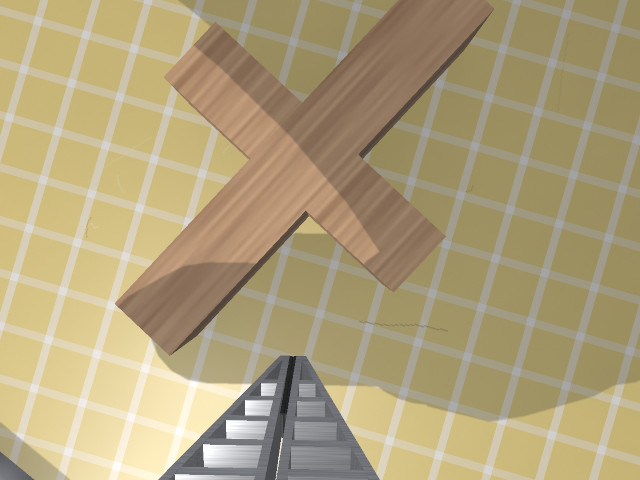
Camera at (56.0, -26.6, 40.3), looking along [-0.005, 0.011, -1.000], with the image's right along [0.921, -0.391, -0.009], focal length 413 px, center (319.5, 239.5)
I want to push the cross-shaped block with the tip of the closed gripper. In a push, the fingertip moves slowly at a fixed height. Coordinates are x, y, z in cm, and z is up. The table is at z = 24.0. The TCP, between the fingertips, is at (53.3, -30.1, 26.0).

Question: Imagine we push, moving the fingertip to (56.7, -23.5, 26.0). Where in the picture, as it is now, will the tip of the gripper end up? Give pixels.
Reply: (307, 152)

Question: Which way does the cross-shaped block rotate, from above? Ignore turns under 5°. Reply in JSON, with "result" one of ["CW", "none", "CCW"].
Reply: {"result": "none"}

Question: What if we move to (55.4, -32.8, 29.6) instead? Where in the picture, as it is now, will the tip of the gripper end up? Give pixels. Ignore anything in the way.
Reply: (396, 470)
